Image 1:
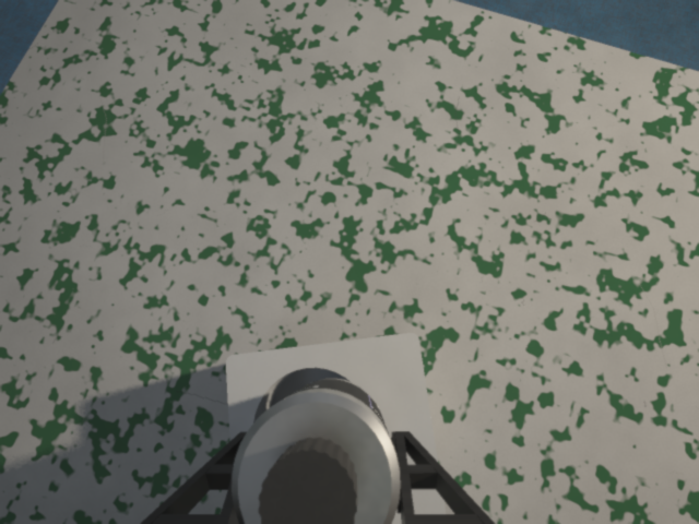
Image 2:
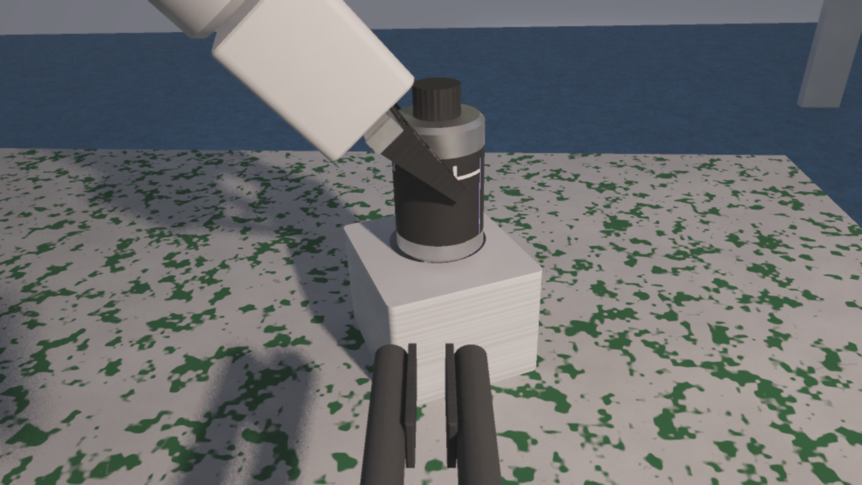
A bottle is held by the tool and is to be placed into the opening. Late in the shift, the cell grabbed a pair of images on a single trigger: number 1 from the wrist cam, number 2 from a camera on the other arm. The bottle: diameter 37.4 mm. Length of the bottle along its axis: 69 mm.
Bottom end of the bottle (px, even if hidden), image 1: x=332, y=432
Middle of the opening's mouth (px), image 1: x=312, y=429
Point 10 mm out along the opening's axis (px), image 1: x=309, y=435
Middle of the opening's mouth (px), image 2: x=437, y=238
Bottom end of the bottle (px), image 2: x=440, y=242
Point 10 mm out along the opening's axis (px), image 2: x=436, y=218
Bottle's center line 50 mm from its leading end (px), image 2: x=437, y=131
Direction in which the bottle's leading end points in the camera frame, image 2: [0.03, 0.87, 0.48]
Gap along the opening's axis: 1.8 mm
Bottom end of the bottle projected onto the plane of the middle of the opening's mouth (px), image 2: x=440, y=246
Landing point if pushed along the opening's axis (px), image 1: x=332, y=431
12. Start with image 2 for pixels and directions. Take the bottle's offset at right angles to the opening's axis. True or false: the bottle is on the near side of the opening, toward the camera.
True
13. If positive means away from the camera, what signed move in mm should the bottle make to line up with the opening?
+7.2 mm
